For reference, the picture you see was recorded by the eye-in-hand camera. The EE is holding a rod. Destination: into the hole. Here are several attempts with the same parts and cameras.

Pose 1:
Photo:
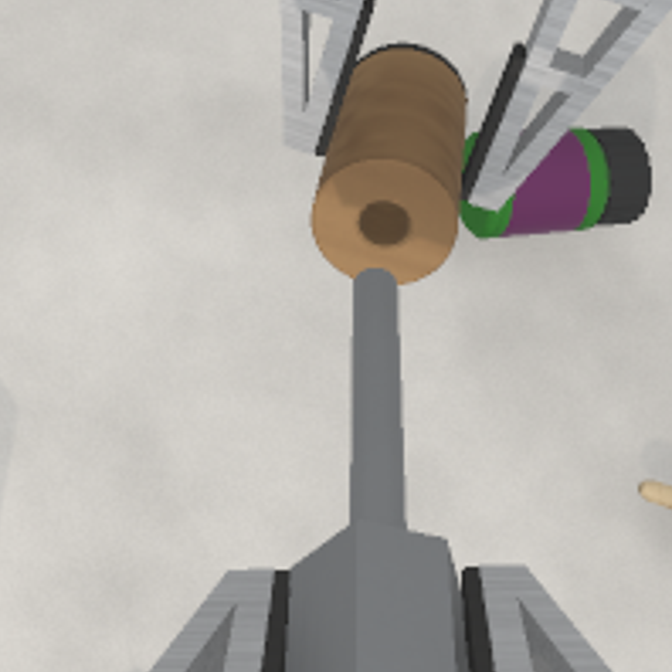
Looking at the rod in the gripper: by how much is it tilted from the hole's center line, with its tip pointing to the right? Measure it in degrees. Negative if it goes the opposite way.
-5
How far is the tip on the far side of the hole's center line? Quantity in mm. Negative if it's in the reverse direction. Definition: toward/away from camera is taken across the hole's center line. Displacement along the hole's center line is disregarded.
1.7

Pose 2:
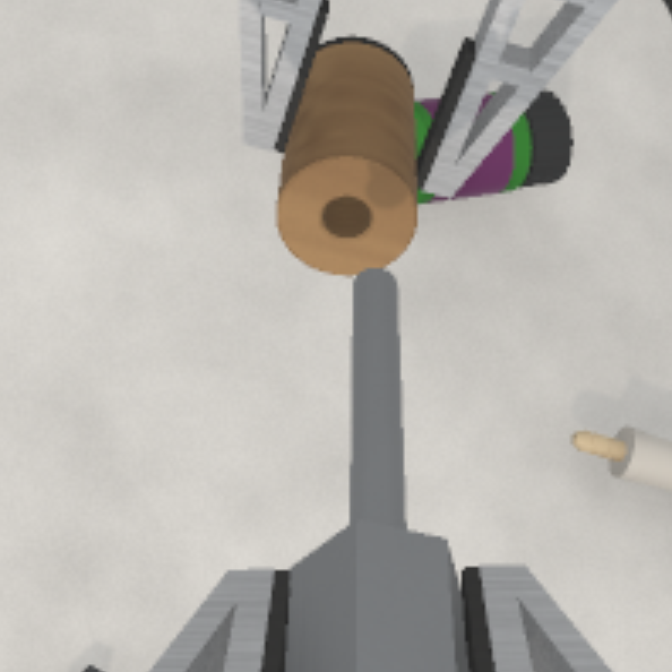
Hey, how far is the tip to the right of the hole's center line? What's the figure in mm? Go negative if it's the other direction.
3.8
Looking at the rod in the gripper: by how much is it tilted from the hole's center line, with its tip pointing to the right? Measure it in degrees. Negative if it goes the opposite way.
-1
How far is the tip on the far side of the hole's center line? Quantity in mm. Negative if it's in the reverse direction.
-2.5

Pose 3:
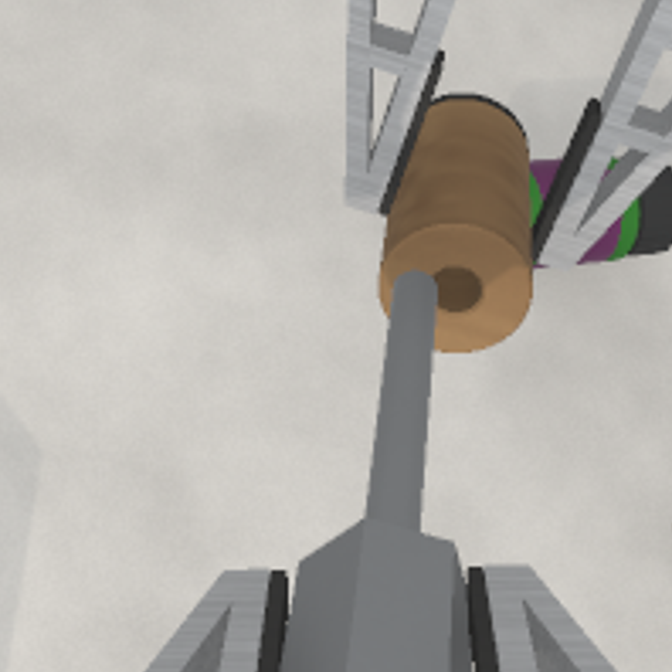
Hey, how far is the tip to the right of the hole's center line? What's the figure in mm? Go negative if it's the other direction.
-4.7
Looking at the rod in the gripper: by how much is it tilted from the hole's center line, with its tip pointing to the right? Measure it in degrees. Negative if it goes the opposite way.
0
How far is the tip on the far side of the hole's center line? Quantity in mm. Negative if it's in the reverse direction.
-0.3

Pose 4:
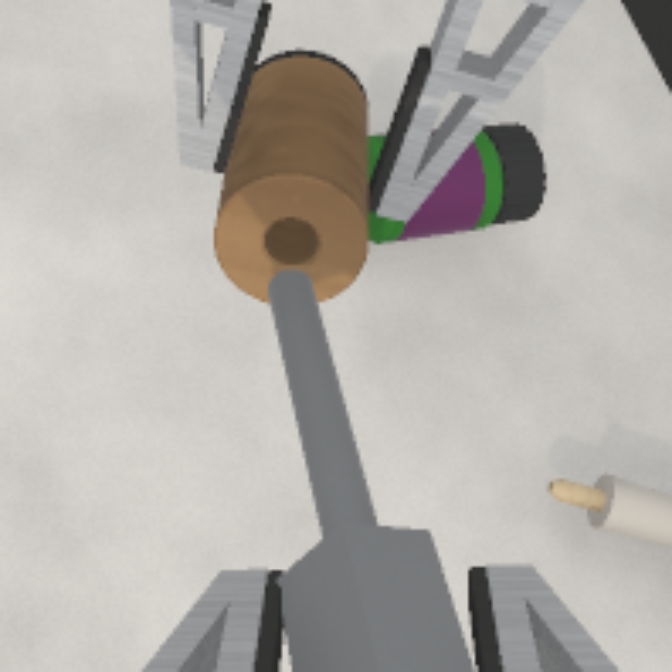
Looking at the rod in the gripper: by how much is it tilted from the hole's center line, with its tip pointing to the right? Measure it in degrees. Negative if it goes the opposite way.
-10
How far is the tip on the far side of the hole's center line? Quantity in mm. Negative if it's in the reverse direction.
3.8

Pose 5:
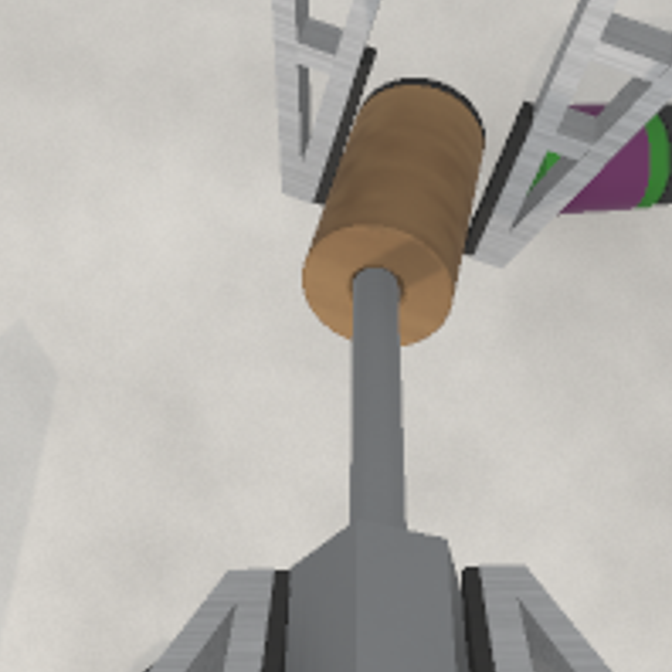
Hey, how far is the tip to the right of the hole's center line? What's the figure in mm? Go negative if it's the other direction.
-0.3
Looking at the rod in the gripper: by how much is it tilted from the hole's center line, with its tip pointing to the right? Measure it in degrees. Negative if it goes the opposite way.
-9
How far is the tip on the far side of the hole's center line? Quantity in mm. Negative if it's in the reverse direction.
-1.3

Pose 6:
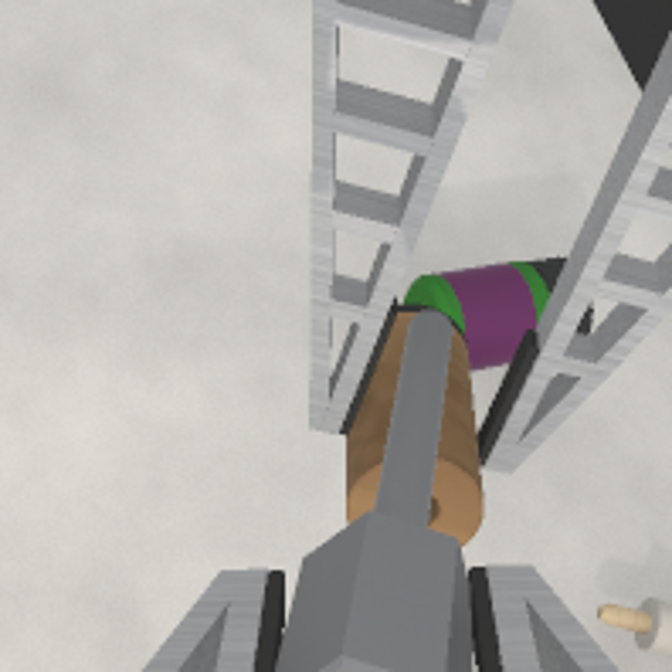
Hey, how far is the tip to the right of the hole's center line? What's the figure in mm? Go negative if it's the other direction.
3.3
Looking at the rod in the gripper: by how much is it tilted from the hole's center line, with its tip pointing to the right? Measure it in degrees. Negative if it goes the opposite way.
6
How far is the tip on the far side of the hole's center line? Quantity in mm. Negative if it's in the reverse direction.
-31.5

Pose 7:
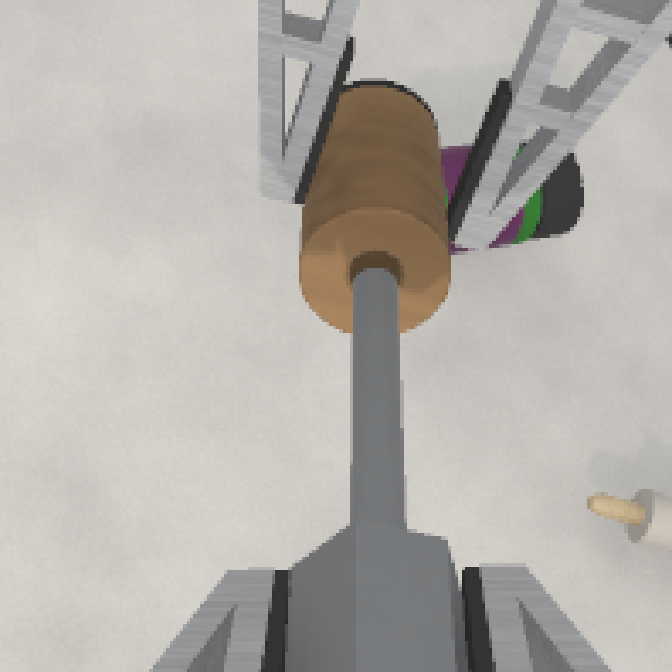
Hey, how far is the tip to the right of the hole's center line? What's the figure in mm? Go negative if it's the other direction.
0.0
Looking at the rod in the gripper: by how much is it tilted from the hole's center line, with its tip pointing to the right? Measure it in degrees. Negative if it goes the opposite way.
0
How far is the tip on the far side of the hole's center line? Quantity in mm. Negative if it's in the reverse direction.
0.0
